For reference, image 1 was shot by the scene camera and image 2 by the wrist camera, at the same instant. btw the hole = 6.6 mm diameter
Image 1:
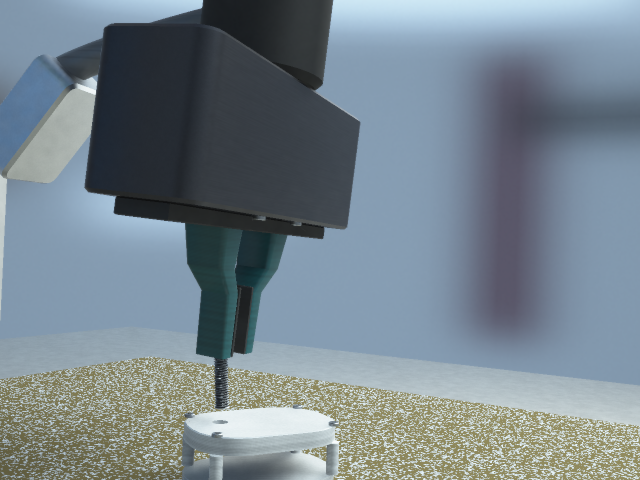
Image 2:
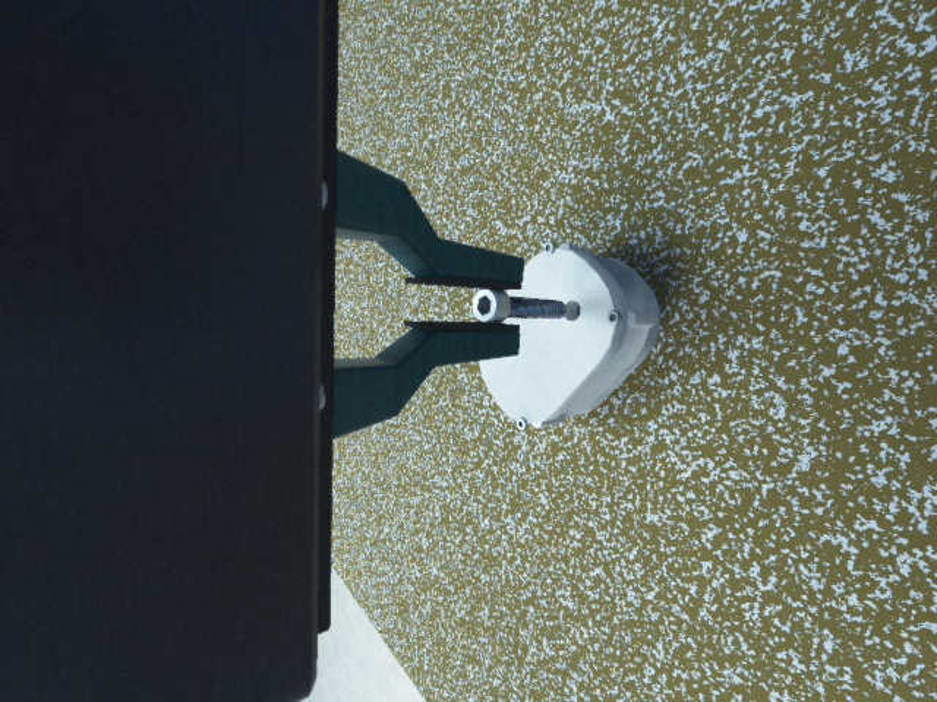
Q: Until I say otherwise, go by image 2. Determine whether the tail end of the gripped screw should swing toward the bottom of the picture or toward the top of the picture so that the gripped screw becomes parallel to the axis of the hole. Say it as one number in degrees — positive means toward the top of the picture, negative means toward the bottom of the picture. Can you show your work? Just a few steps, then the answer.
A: Tip at [558, 310]
30 mm back along its center line: [492, 305]
If it were straight, that would be at [486, 306]
The difference has a component of 0.6 px toward the top of the picture
At about 3.88 px/mm, that's 0.6 / 3.88 = 0.2 mm
Its tail end leans asin(0.2 / 30) = 0° that way
Answer: 0

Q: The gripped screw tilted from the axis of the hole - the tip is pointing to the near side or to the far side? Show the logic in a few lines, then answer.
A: Tip at [558, 310]
30 mm back along its center line: [492, 305]
If it were straight, that would be at [486, 306]
The difference has a component of 5.9 px to the near side
At about 2.65 px/mm, that's 5.9 / 2.65 = 2.2 mm
Its tail end leans asin(2.2 / 30) = 4° that way, so its tip points to the far side
Answer: far side
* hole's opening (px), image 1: [220, 422]
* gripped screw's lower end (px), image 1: [222, 408]
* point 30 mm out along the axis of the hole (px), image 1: [223, 348]
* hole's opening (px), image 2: [571, 310]
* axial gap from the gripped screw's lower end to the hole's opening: 5.8 mm
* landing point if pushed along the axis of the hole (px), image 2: [570, 310]
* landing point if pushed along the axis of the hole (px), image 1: [221, 422]
